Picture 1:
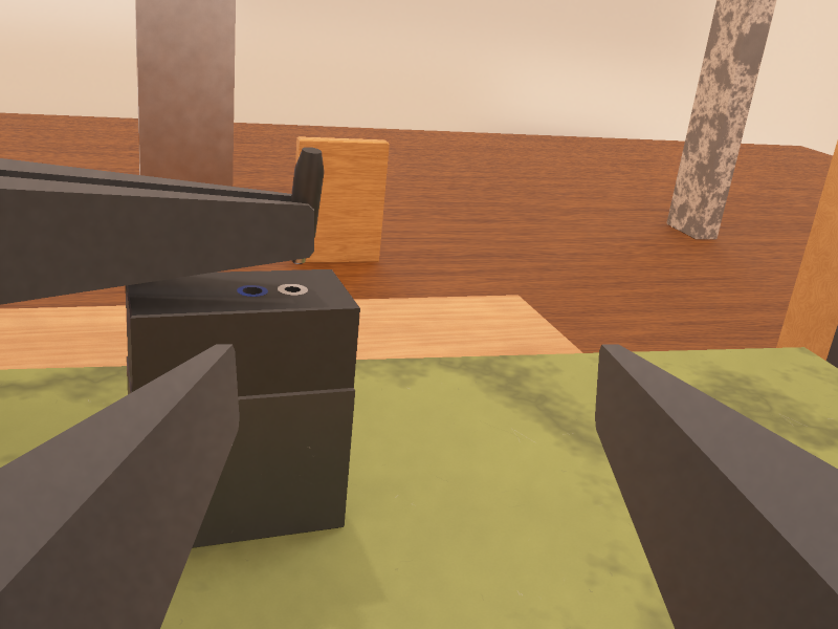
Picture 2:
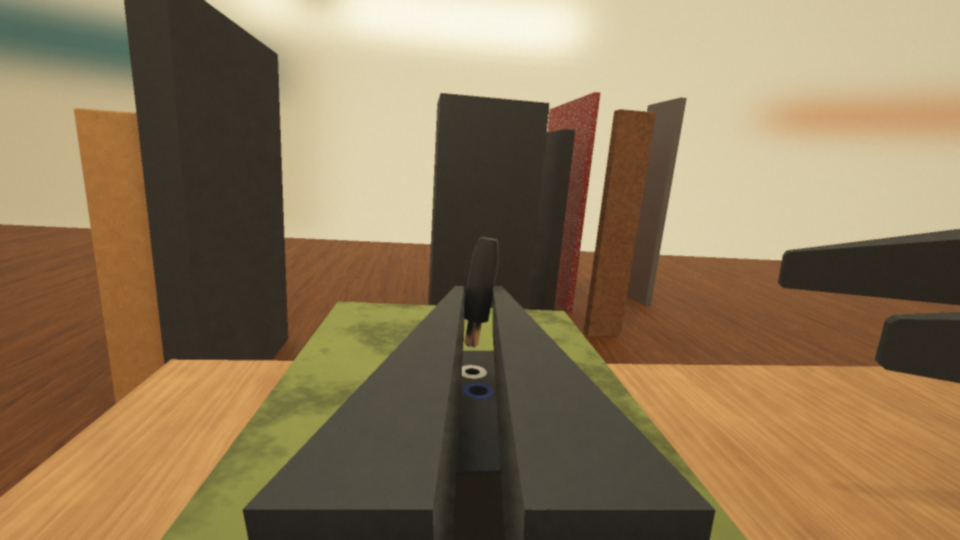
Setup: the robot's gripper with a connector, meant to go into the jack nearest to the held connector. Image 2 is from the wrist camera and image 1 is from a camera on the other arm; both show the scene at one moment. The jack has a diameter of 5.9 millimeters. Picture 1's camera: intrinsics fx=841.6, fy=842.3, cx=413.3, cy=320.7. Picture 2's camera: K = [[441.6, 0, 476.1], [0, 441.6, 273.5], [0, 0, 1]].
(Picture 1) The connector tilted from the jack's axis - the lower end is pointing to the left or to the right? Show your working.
Lower end at [297, 262]
30 mm back along its center line: [307, 183]
If it were straight, that would be at [301, 180]
The difference has a component of 6.1 px to the right
At about 2.91 px/mm, that's 6.1 / 2.91 = 2.1 mm
Its back end leans asin(2.1 / 30) = 4° that way, so its lower end points to the left
Final answer: left
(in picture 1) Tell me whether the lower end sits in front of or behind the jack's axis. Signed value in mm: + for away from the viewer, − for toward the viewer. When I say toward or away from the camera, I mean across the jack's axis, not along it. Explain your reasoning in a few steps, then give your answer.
Picture 1: lower end at [297, 262], jack at [292, 289]
Picture 2: lower end at [470, 345], jack at [472, 371]
Let g be the gap along the axis, d the offset away from picture 1's camera, and s the offset to the right in picture 1
s ≈ 1.4 mm
In picture 1 it looks 10.0 mm out along the axis: 0.93 g + 0.36 d = 10.0
In picture 2 it looks -1.3 mm across the axis (right is positive): -1.0 d + 0.06 s = -1.3
Solving: g = 10.2 mm, d = 1.4 mm
Final answer: 1.4
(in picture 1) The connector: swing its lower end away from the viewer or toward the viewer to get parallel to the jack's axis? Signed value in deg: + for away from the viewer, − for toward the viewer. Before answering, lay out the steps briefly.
Lower end at [297, 262]
30 mm back along its center line: [307, 183]
If it were straight, that would be at [301, 180]
The difference has a component of 1.8 px toward the viewer
At about 0.72 px/mm, that's 1.8 / 0.72 = 2.5 mm
Its back end leans asin(2.5 / 30) = 5° that way, so its lower end points away from the viewer
Final answer: -5
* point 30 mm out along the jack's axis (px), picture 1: [296, 209]
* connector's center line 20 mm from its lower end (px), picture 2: [479, 295]
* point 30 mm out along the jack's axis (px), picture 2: [477, 297]
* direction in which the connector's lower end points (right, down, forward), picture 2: [-0.16, 0.97, 0.18]
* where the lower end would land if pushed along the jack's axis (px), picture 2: [469, 369]
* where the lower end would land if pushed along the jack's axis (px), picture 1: [296, 288]
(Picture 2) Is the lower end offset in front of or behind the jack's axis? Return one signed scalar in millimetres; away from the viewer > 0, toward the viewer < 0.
1.4
